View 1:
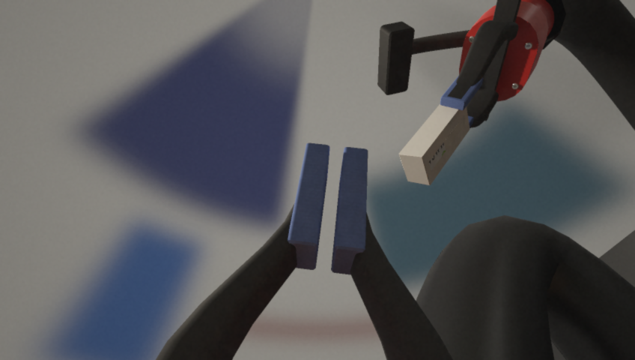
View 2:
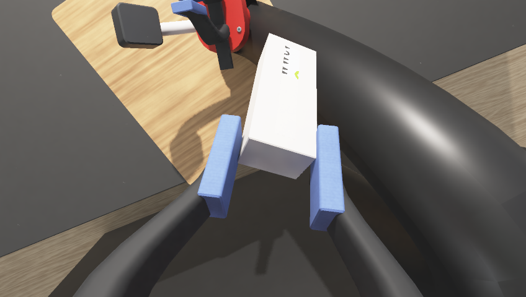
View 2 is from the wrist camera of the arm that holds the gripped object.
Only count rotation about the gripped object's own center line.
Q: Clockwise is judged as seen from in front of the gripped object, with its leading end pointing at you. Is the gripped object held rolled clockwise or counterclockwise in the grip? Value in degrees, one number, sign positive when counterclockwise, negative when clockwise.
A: 17
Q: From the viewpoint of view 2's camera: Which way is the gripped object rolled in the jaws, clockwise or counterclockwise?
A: clockwise
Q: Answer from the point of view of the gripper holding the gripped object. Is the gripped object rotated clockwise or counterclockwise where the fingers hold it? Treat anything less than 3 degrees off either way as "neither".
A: clockwise
